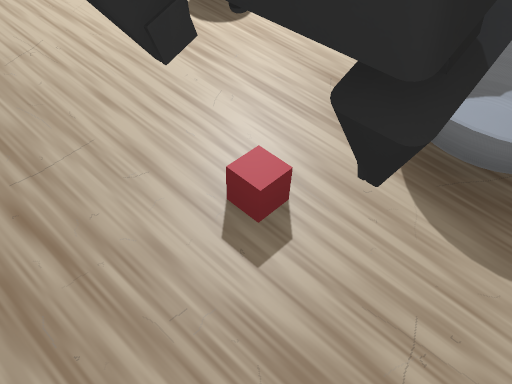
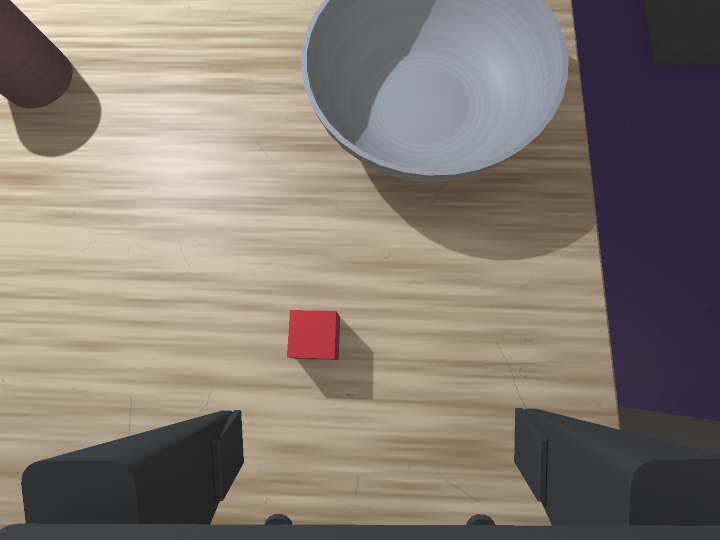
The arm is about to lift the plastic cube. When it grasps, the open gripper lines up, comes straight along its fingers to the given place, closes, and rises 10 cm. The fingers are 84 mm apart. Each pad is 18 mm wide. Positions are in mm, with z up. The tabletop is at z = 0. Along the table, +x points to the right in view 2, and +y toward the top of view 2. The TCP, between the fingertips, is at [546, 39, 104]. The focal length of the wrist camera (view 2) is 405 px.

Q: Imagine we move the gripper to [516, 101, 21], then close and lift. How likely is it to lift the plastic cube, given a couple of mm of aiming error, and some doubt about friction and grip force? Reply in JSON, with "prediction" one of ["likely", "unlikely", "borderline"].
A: {"prediction": "borderline"}
